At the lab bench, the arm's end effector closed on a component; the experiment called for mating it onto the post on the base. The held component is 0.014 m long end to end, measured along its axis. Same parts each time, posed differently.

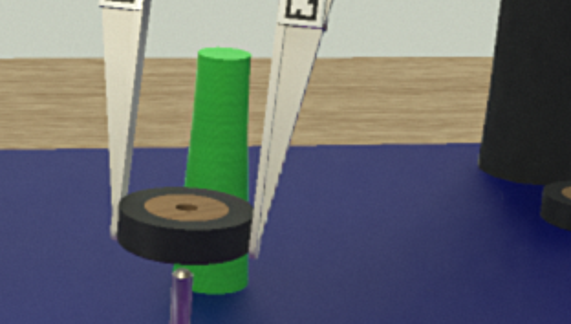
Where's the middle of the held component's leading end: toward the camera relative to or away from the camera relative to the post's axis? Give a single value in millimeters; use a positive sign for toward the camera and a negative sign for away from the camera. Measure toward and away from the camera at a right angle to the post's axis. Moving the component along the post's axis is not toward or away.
0.0
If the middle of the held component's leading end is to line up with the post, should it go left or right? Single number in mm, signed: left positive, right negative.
0.0
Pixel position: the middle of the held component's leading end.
(184, 242)
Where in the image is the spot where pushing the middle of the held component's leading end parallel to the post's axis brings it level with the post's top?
(183, 270)
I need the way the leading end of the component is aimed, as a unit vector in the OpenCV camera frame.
[-0.05, 0.94, 0.33]

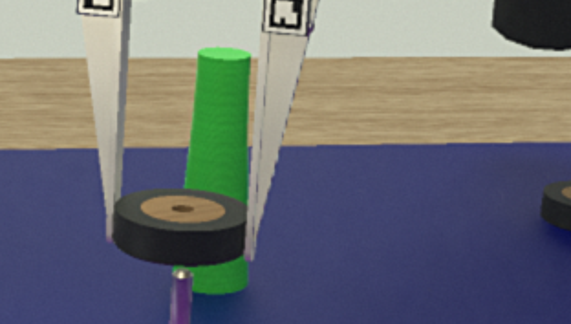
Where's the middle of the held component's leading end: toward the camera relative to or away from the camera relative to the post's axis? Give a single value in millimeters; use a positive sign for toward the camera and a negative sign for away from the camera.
-0.2
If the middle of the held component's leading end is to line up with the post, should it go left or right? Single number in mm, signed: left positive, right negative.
-1.4
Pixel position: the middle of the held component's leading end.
(180, 244)
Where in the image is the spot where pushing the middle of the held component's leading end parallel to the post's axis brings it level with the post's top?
(179, 269)
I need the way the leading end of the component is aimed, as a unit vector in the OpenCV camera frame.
[-0.05, 0.94, 0.33]

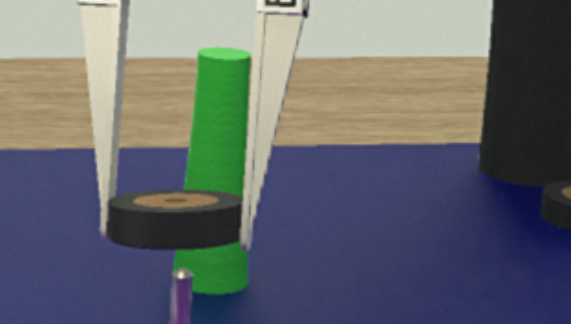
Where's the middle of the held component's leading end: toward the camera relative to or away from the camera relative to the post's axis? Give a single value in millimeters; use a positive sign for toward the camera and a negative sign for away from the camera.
3.6
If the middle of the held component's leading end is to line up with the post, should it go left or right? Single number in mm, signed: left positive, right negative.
-3.3
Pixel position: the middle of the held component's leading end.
(176, 237)
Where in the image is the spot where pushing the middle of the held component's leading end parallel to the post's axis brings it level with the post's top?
(174, 273)
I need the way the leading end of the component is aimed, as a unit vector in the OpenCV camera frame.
[0.02, 0.98, 0.19]

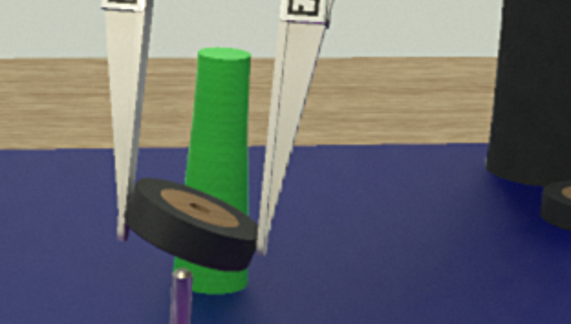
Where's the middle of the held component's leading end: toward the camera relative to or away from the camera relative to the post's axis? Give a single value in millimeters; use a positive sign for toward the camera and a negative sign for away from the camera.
-1.2
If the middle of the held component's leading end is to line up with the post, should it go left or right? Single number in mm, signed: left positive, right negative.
0.4
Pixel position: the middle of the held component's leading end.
(185, 241)
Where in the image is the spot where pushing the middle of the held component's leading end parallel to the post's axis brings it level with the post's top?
(184, 269)
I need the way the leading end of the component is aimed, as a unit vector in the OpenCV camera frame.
[-0.37, 0.89, 0.28]

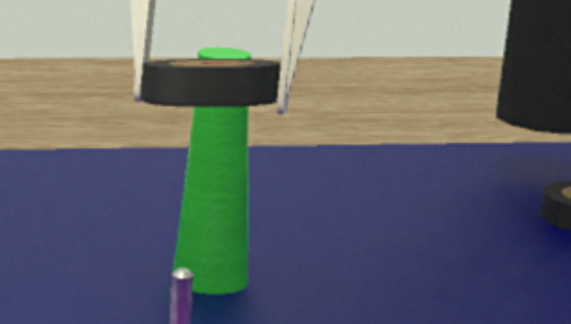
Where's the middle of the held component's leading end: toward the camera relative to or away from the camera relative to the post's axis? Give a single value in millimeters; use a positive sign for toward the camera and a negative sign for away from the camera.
-3.7
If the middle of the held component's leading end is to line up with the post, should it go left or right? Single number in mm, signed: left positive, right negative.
7.1
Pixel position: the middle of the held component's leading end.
(211, 101)
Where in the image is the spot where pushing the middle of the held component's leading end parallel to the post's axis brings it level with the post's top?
(201, 268)
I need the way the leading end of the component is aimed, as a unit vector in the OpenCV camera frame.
[0.01, 0.99, 0.17]

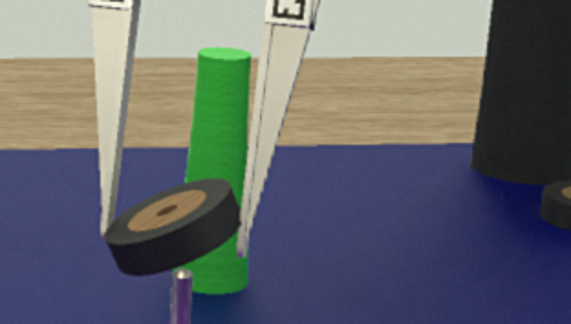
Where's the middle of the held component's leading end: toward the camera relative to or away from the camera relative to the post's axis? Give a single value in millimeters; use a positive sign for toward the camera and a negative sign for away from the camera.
-0.2
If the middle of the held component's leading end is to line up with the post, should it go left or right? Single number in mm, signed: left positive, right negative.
-1.3
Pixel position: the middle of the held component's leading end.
(181, 243)
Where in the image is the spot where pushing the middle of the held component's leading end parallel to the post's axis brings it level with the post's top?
(179, 269)
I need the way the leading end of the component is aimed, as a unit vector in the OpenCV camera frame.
[0.39, 0.87, 0.30]

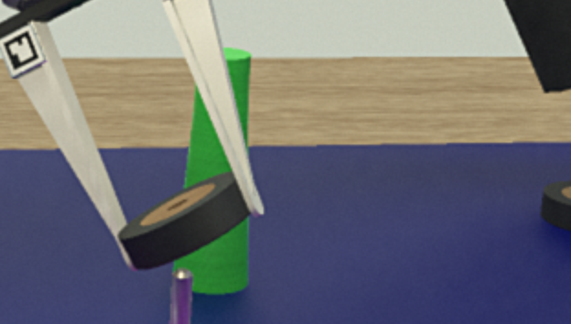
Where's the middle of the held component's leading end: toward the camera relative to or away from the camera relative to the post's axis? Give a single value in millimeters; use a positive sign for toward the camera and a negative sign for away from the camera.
0.7
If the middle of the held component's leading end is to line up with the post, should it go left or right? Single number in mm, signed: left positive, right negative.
3.8
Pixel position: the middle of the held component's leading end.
(194, 237)
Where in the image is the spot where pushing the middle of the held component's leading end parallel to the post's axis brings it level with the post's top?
(192, 271)
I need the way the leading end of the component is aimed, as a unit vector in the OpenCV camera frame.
[0.47, 0.87, 0.17]

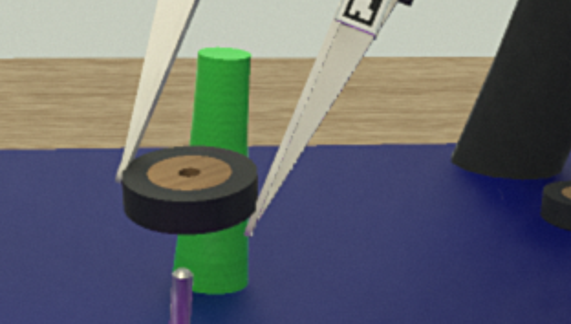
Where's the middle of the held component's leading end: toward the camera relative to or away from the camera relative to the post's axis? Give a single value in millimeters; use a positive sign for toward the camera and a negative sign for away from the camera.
-9.3
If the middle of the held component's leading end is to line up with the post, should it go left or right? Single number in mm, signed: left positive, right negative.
1.5
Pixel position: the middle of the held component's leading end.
(190, 206)
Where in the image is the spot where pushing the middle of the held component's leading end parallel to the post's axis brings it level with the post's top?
(187, 262)
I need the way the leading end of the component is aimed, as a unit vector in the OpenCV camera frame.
[0.05, 0.90, 0.44]
